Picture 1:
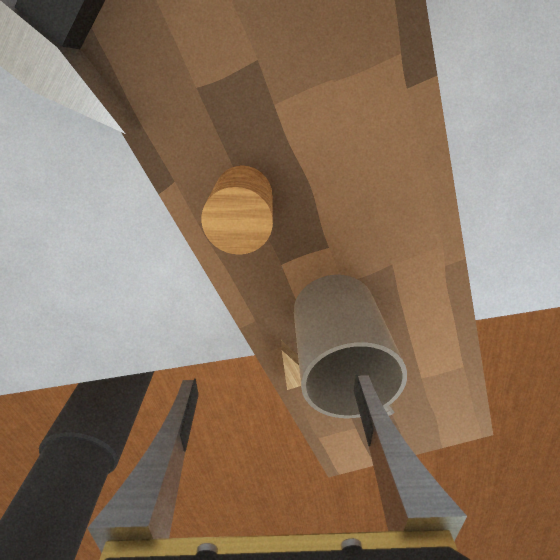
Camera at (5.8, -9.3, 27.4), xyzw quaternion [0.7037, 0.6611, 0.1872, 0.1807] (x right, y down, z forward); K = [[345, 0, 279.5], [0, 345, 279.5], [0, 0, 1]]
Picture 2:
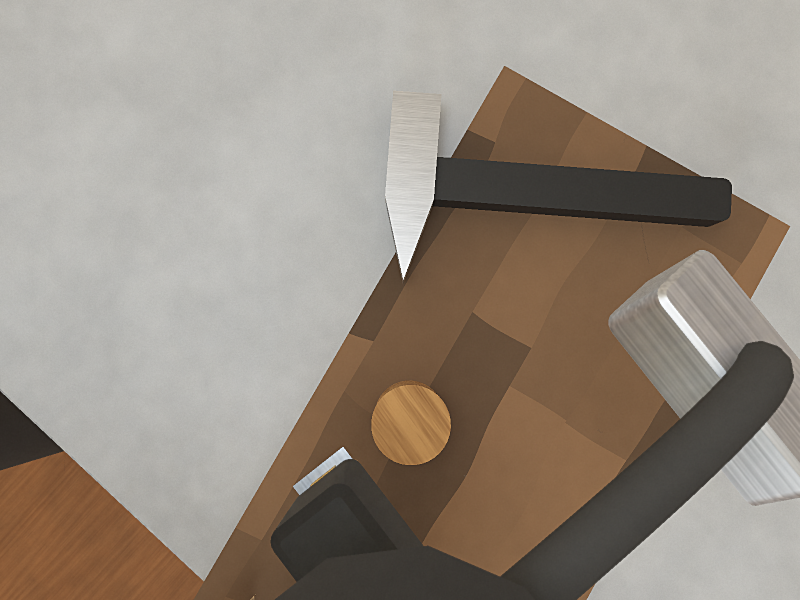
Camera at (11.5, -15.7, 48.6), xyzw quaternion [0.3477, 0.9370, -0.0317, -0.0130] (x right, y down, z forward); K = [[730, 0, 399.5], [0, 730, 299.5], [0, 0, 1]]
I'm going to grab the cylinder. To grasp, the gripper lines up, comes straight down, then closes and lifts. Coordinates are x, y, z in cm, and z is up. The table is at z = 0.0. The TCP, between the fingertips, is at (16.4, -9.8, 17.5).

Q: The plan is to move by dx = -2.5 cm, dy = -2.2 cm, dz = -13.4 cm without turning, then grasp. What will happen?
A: It's held firmly, and lifts cleanly.

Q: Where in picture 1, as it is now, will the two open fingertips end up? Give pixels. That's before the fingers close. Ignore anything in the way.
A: (194, 215) and (284, 213)

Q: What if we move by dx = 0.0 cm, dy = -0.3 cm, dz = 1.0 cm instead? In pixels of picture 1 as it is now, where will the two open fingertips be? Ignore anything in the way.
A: (184, 408) and (352, 404)

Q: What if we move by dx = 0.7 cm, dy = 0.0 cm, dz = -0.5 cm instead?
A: (202, 388) and (351, 385)
